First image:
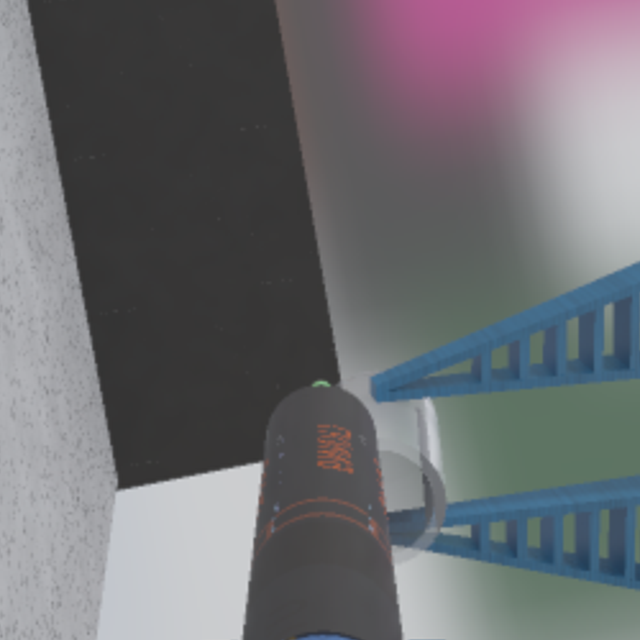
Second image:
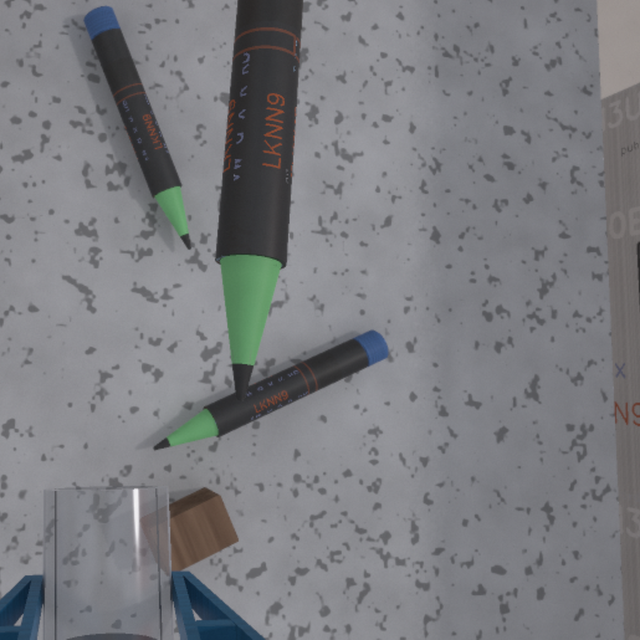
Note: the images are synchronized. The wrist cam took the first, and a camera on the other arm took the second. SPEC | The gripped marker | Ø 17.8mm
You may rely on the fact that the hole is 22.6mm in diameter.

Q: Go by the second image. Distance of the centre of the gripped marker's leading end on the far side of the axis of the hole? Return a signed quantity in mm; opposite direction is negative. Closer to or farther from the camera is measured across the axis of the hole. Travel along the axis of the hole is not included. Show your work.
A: The second image: leading end at (240, 400), hole at (106, 487)
The first image: leading end at (320, 384), hole at (377, 503)
Let g be the gap along the axis, d the offset away from the second image's camera, and s the offset to the right in the second image
s ≈ 31.7 mm
In the second image it looks 19.5 mm out along the axis: 1.0 g + 0.03 d = 19.5
In the first image it looks -10.2 mm across the axis (right is positive): -0.99 d + 0.1 s = -10.2
Solving: g = 19.1 mm, d = 13.5 mm
Answer: 13.5

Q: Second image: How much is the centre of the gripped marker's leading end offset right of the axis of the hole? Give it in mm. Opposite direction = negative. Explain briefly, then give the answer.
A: Leading end at (240, 400), hole at (106, 487)
Gap along the axis ≈ 19.2 mm
Pushed straight in, it lands at (245, 483)
Its miss has a component of 139.3 px right
Scale that way ≈ 4.39 px/mm
Offset = 139.3 / 4.39 = 31.7 mm
Answer: 31.7

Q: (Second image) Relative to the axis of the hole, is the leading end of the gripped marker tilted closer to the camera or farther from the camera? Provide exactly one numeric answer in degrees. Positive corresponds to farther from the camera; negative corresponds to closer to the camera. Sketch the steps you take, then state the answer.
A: Leading end at (240, 400)
50 mm back along its center line: (254, 204)
If it were straight, that would be at (227, 205)
The difference has a component of 1.5 px closer to the camera
At about 1.34 px/mm, that's 1.5 / 1.34 = 1.1 mm
Its tail end leans asin(1.1 / 50) = 1° that way, so its leading end points farther from the camera
Answer: 1
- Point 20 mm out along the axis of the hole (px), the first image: (378, 553)
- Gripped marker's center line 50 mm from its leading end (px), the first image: (321, 469)
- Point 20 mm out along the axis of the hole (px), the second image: (104, 396)
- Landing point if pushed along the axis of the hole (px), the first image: (324, 346)

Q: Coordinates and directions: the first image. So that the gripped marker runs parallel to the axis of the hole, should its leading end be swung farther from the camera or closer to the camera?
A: Closer

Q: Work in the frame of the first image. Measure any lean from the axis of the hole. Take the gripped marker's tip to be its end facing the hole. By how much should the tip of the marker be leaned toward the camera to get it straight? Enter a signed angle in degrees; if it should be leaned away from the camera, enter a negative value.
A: 8°
